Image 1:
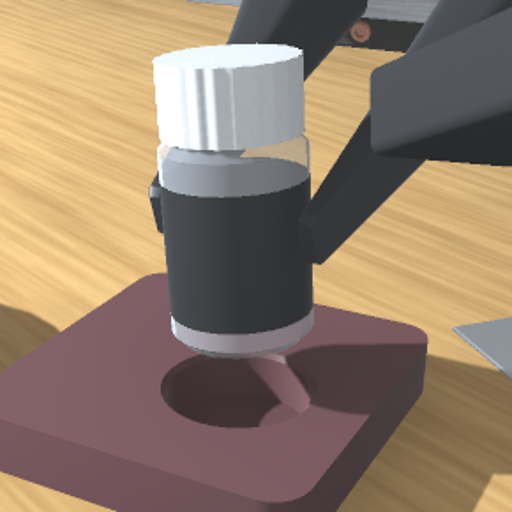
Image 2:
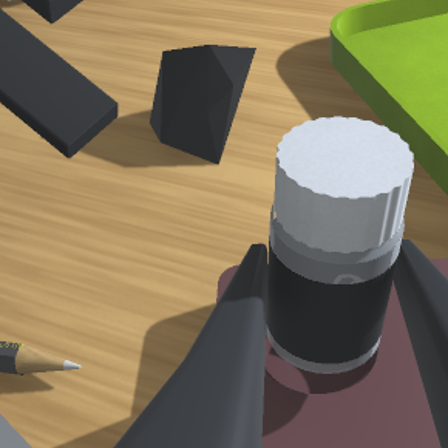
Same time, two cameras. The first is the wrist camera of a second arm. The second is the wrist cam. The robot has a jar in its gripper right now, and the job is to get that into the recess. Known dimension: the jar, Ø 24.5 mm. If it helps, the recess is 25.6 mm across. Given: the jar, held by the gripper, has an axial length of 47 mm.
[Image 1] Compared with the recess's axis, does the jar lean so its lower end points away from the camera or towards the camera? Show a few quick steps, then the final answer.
If it were straight, the jar would be seen about 63° from end-on
It's seen about 66° from end-on
Its tail end leans 66 - 63 = 3° away from the camera, so its lower end points towards the camera
Answer: towards
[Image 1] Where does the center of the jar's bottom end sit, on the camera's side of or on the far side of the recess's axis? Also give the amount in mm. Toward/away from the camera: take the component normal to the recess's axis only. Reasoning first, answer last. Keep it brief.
Image 1: lower end at [243, 333], recess at [238, 386]
Image 2: lower end at [322, 333], recess at [316, 346]
Let g be the gap along the axis, d the offset away from image 1's camera, and s the offset to the right in image 1
s ≈ 0.8 mm
In image 1 it looks 9.1 mm out along the axis: 0.86 g + 0.5 d = 9.1
In image 2 it looks 2.8 mm out along the axis: 0.65 g - 0.66 d - 0.38 s = 2.8
Solving: g = 8.5 mm, d = 3.6 mm
Answer: far side, 3.6 mm
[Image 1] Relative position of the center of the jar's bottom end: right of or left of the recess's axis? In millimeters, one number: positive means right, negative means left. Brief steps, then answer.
Lower end at [243, 333], recess at [238, 386]
Gap along the axis ≈ 8.4 mm
Pushed straight in, it lands at [243, 375]
Its miss has a component of 4.3 px right
Scale that way ≈ 5.67 px/mm
Offset = 4.3 / 5.67 = 0.8 mm
Answer: +0.8
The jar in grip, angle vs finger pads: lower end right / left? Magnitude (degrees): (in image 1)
right, 4°
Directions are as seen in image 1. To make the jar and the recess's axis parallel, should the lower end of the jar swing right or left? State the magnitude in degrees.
left, 3°
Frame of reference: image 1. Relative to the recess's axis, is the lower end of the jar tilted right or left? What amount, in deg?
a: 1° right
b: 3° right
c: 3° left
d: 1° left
b
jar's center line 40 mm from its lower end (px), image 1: [230, 101]
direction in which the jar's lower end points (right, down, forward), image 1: [0.06, 0.91, 0.42]
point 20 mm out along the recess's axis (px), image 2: [316, 283]
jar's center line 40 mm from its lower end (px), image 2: [340, 187]
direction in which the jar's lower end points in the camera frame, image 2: [-0.01, 0.70, 0.71]
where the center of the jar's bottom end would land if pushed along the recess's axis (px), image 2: [321, 358]
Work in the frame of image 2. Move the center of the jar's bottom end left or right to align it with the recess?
left
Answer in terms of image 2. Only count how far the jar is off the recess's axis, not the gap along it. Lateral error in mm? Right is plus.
1.2 mm
